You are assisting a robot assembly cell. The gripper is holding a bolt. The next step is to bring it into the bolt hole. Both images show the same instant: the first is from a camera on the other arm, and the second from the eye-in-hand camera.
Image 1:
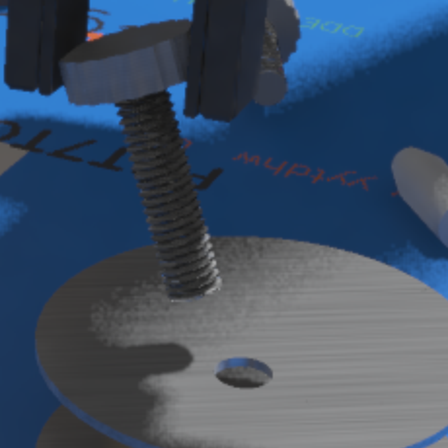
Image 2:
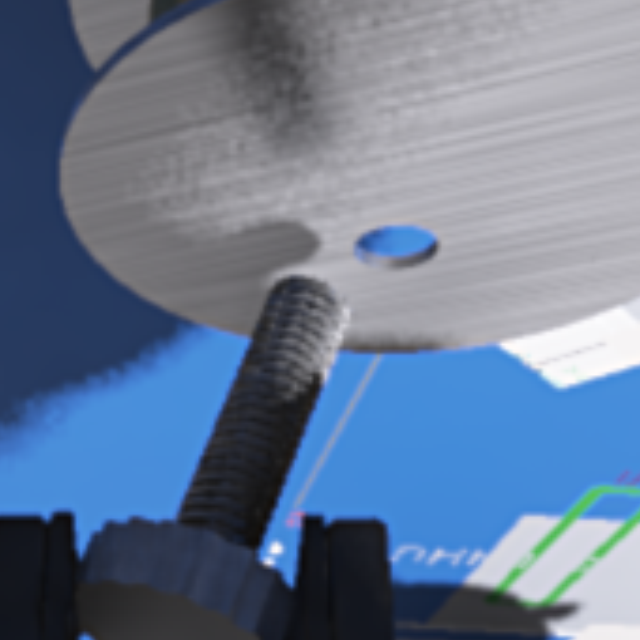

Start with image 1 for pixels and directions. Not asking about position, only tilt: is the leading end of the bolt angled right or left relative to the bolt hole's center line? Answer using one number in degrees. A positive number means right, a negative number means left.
18
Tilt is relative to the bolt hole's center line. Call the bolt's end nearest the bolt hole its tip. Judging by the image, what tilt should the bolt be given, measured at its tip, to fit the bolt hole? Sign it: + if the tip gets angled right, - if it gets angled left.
-18°
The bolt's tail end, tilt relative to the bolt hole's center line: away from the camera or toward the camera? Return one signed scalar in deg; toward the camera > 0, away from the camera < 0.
-10
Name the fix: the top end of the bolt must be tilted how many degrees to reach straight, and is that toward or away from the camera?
10 degrees toward the camera
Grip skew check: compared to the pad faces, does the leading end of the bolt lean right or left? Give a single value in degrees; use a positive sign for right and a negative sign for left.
20
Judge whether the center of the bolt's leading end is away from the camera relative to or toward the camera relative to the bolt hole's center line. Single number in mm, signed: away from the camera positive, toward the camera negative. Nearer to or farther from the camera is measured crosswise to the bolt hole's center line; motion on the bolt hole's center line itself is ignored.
6.4
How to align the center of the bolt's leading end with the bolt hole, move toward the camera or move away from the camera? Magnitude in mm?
Toward, 6.4 mm
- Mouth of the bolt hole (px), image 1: (243, 372)
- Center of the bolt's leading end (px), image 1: (195, 291)
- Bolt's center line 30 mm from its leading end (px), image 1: (138, 84)
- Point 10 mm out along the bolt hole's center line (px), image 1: (248, 309)
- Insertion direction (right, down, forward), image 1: [-0.05, 0.86, 0.51]
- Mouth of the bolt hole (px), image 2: (395, 247)
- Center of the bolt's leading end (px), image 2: (312, 301)
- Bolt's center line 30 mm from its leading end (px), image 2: (199, 579)
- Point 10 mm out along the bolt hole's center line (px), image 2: (400, 339)
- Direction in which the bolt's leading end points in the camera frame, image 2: [0.33, -0.80, 0.50]
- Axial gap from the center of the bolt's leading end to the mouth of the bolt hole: 8.7 mm
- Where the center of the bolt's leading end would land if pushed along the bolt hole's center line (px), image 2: (310, 219)
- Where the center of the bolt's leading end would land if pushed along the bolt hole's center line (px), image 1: (191, 345)
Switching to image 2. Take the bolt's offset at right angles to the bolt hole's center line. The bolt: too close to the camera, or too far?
Too close
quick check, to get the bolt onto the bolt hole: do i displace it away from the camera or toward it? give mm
away from the camera, 5.7 mm
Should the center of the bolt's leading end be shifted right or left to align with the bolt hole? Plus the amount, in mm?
Right, 8.0 mm
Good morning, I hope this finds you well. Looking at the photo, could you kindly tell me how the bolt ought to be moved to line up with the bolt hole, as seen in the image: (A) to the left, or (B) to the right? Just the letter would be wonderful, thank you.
B
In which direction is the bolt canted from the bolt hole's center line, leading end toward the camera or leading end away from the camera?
Away
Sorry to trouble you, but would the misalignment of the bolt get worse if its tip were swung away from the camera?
Yes
